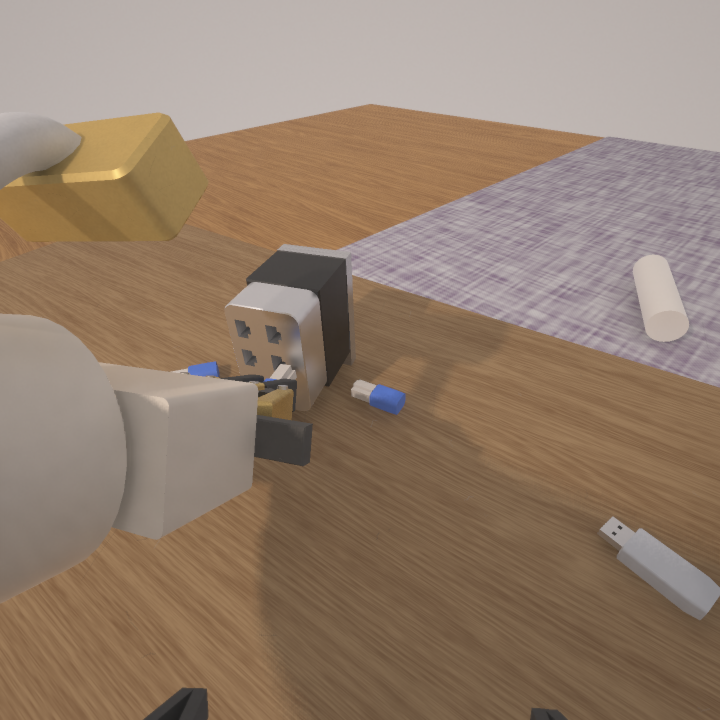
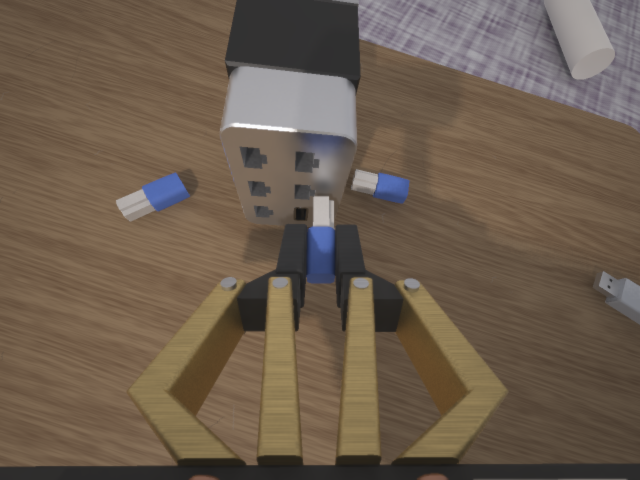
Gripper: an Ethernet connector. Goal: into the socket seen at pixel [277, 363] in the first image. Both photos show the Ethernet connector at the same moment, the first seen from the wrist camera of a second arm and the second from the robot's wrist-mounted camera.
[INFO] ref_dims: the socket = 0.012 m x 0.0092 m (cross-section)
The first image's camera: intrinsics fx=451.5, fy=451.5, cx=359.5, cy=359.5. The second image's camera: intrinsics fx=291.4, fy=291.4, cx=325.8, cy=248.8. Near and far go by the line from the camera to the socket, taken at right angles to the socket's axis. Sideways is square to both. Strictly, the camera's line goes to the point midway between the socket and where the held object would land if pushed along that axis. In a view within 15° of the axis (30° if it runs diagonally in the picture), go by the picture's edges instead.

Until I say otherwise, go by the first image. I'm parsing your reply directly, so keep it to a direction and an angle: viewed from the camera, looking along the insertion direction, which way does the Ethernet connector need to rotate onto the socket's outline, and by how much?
clockwise 5°
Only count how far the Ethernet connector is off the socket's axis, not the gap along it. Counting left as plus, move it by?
8 mm
